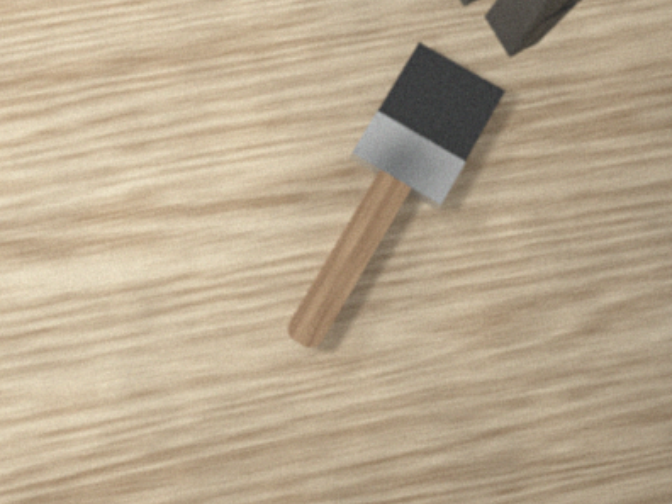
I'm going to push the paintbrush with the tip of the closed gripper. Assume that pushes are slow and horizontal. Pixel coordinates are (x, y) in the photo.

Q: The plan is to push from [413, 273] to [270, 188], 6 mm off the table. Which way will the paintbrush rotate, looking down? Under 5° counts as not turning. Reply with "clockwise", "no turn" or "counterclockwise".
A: clockwise

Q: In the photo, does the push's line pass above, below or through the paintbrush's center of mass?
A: Below it

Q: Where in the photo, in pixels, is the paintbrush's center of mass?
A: [398, 172]

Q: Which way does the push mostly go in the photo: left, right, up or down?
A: left
